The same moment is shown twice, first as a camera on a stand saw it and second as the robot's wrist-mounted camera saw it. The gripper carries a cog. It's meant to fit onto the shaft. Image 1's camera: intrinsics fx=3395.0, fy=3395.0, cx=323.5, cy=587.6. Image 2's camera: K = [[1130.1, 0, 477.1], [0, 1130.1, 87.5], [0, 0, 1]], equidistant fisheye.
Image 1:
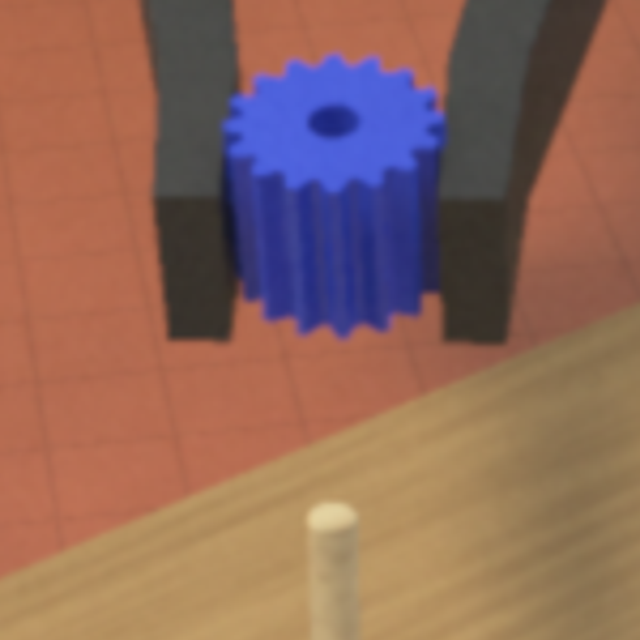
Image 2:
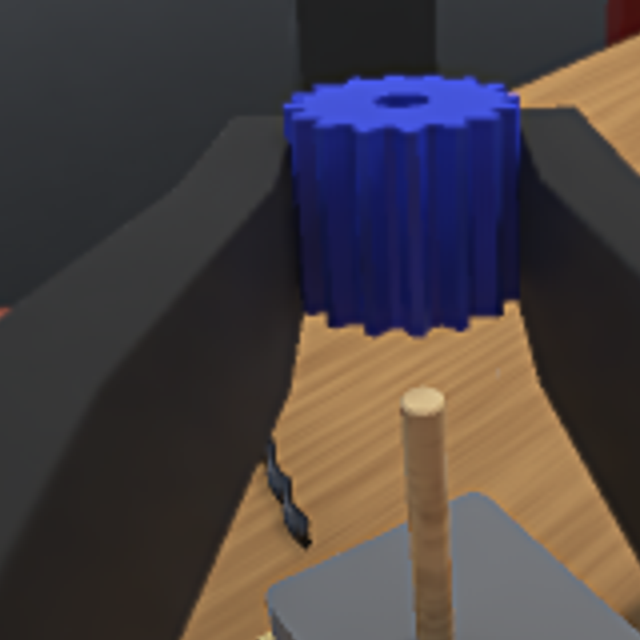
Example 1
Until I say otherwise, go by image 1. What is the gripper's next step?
Swing the cog's upper end 11° further from the camera, pivoting on its bottom. Shift the cog 2 mm to the left and 14 mm nearer to the camera. Then slide it straight on.
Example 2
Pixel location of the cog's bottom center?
x=342, y=268
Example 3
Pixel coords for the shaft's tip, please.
x=332, y=514
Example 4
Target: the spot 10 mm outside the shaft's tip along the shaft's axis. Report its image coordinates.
x=329, y=448
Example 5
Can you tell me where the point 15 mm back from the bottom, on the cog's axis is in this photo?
x=336, y=174
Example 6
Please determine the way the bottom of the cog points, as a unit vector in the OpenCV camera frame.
[0.05, 0.70, 0.71]
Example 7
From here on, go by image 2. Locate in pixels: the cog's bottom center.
x=408, y=289
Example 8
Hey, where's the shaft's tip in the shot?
x=422, y=398
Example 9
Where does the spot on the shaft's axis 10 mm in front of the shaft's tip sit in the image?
x=419, y=343
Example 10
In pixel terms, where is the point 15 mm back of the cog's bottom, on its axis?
x=404, y=169
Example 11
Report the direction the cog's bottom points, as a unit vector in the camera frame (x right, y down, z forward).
[0.02, 0.97, 0.23]
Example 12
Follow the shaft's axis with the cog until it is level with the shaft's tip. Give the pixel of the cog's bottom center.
x=418, y=463
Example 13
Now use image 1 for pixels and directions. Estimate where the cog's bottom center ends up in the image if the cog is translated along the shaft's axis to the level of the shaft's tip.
x=347, y=456
